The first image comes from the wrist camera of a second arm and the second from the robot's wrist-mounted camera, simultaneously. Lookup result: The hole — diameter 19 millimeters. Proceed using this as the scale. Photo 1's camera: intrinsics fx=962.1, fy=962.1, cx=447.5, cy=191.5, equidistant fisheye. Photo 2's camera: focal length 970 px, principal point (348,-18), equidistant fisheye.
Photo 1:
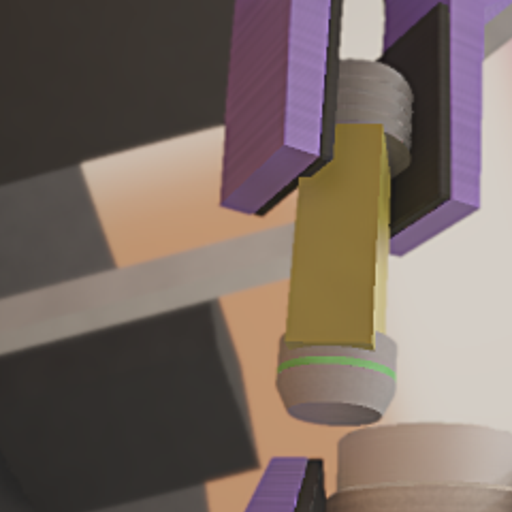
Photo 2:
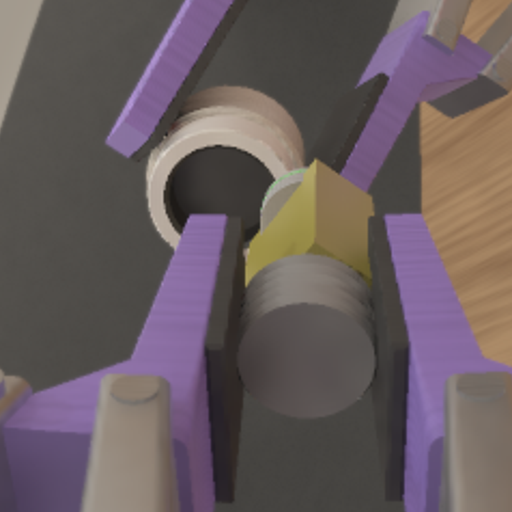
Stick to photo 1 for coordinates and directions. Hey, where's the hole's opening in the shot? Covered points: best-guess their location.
(430,443)

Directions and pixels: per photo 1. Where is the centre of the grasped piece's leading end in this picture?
(334,414)

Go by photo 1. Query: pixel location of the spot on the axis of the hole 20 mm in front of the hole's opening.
(430,314)

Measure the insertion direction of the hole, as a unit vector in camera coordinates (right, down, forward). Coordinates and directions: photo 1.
[0.01, 0.88, -0.47]

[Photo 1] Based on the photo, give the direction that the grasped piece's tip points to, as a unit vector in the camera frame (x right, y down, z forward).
[-0.01, 0.88, -0.48]

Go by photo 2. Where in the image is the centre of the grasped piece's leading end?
(310,204)

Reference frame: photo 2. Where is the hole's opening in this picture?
(221,200)

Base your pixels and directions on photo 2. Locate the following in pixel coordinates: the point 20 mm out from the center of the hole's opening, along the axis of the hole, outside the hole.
(211,247)

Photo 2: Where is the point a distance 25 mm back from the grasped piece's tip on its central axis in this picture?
(308,266)

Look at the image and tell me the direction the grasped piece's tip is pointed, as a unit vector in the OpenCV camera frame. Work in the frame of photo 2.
[-0.03, -0.16, 0.99]

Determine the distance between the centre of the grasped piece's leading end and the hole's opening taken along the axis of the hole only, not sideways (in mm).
1.8 mm

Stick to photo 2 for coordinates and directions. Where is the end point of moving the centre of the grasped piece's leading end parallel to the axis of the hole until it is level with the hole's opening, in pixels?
(310,200)

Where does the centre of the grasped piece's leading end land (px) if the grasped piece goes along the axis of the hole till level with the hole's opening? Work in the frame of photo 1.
(334,427)

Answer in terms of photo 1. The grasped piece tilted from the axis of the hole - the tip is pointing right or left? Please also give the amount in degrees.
Left, 1°

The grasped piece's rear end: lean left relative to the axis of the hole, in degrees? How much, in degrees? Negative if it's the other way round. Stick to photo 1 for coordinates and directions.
-1
